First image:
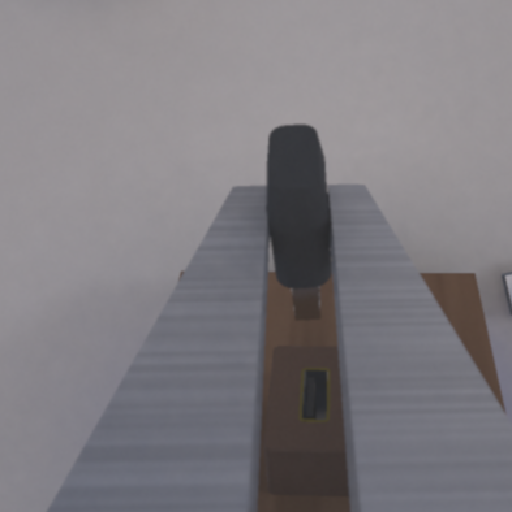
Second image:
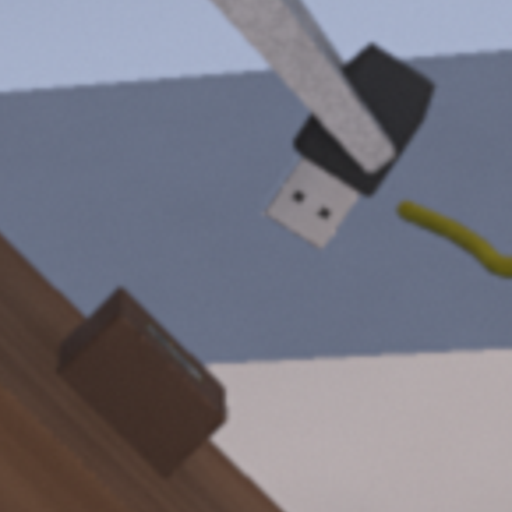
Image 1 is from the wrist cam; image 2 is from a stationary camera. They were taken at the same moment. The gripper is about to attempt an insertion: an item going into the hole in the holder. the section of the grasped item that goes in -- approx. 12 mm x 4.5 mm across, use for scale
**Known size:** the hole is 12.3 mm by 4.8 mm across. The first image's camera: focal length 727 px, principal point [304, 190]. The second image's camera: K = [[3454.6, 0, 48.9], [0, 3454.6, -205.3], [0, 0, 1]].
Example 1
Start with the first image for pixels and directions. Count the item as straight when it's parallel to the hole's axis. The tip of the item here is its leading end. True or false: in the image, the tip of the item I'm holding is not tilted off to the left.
True

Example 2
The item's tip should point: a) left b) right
a

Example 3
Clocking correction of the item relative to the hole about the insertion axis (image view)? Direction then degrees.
CW 3 deg

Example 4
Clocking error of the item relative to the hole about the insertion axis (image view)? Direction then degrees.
CCW 3 deg

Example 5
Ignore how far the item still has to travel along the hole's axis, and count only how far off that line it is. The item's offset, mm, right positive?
-0.8 mm

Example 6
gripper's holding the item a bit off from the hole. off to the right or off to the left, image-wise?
to the left

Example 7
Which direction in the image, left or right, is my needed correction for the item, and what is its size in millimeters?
Right, 0.8 mm

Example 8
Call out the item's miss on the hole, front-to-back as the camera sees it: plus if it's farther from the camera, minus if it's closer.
-1.1 mm

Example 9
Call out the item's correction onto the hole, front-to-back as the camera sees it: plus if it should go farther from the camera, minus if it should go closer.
+1.1 mm

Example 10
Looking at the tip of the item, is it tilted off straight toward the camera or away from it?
Away

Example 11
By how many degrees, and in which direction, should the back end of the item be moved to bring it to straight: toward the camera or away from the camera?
12°, away from the camera

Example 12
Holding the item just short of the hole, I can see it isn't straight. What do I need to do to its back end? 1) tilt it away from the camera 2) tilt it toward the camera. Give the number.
1
